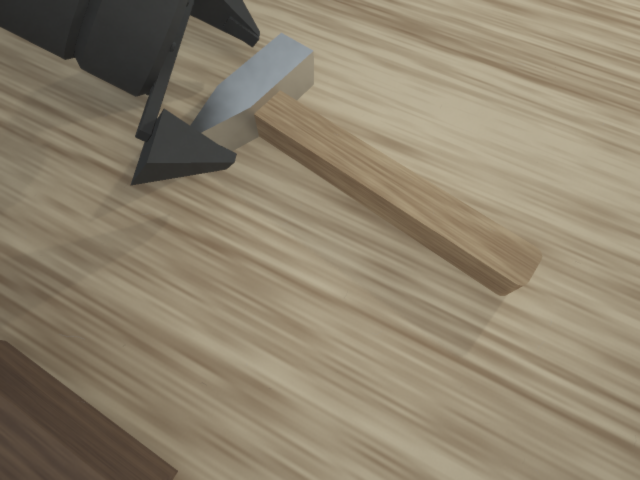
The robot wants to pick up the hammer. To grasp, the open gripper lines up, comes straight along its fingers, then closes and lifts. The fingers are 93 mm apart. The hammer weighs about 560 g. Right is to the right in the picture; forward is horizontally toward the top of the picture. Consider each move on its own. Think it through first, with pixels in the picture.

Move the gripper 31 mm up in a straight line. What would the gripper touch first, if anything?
Path of the gripper's tip: (245, 95) to (235, 52)
Height above the table: 23 mm to 54 mm
Nothing is in the way.
Answer: Nothing

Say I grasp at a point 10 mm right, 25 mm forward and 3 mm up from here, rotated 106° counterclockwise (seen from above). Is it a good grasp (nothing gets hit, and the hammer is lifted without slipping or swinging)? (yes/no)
Open fingertips: (190, 73) and (332, 52)
Their height above the table: 26 mm
Way in: clear.
The fingers overlap it by 8 mm from their tips.
They meet a corner or a slope.
That's too steep for friction to hold.
Answer: no

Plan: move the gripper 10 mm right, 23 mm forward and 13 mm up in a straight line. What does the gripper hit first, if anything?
Path of the gripper's tip: (245, 95) to (260, 52)
Height above the table: 23 mm to 36 mm
Nothing is in the way.
Answer: Nothing
